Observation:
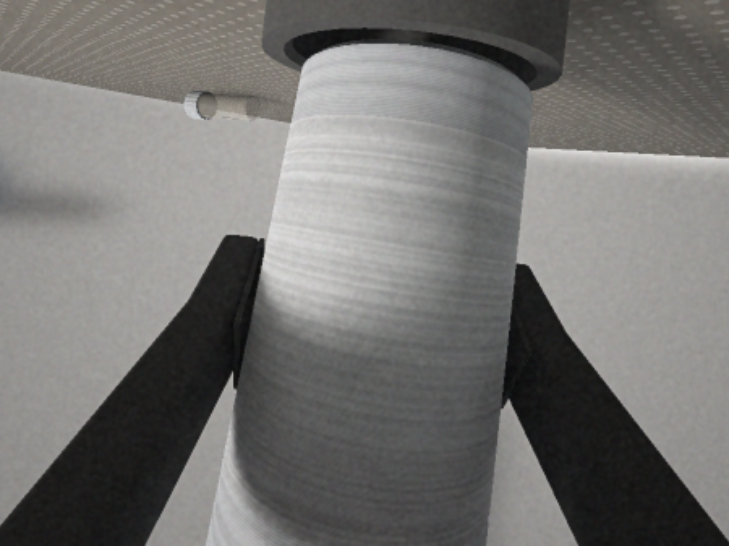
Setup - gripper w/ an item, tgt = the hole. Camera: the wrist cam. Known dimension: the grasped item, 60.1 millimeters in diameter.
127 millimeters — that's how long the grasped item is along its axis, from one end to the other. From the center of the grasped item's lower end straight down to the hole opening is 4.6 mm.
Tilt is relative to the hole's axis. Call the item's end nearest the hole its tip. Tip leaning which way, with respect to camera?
Away from the camera.
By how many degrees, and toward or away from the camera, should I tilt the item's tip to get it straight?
9 degrees, toward the camera.
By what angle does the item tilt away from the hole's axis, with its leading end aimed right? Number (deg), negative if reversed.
2
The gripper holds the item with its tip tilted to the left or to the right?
The tip is tilted to the right.
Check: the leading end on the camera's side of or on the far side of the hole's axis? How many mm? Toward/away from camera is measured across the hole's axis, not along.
far side, 1 mm
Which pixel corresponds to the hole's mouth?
[407, 69]
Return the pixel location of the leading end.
[414, 87]
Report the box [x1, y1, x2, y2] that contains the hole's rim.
[291, 31, 528, 92]
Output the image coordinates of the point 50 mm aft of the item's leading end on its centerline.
[385, 277]
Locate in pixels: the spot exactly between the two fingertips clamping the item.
[375, 279]
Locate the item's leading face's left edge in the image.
[313, 73]
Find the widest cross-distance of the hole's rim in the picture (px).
238 px
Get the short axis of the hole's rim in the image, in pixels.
57 px
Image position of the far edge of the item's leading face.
[410, 115]
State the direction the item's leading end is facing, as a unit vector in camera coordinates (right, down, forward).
[0.16, -0.97, 0.17]
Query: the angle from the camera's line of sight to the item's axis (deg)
70 deg
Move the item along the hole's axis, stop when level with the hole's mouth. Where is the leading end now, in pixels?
[416, 70]
